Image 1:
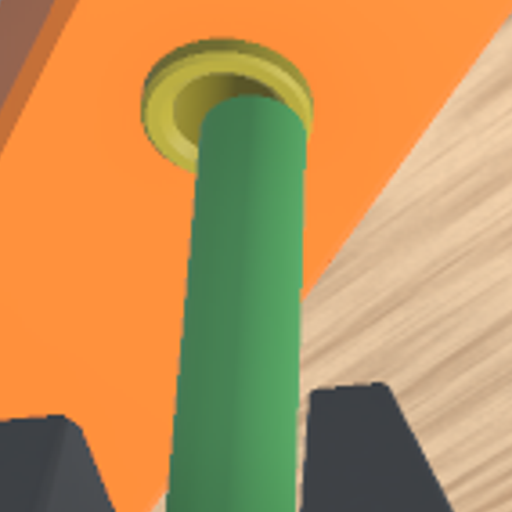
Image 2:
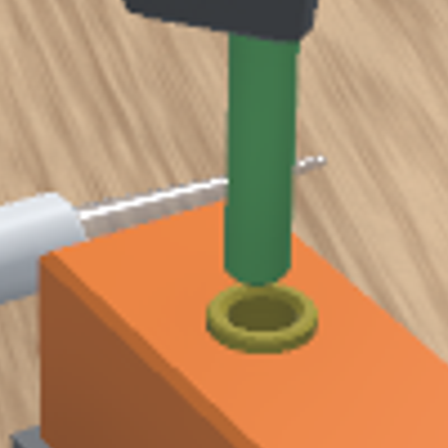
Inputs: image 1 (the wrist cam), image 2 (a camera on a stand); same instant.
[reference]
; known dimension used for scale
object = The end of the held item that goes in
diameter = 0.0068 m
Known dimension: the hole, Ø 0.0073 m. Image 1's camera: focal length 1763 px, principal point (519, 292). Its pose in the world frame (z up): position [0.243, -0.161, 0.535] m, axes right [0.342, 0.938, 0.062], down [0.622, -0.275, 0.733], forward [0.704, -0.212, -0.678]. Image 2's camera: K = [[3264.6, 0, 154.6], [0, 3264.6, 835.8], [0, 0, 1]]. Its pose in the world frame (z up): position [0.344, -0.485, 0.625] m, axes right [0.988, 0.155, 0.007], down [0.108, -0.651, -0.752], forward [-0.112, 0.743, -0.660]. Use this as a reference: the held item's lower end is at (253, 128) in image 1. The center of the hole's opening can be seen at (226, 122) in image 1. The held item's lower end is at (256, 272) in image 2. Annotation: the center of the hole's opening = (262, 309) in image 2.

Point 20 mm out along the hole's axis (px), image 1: (209, 349)
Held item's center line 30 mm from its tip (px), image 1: (231, 505)
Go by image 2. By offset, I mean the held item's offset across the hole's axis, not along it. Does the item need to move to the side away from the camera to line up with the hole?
No
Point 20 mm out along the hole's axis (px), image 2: (267, 133)
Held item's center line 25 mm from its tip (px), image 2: (264, 49)
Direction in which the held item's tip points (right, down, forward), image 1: [-0.06, -0.73, 0.68]
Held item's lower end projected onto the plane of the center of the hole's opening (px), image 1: (255, 100)
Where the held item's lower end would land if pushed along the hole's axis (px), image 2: (256, 295)
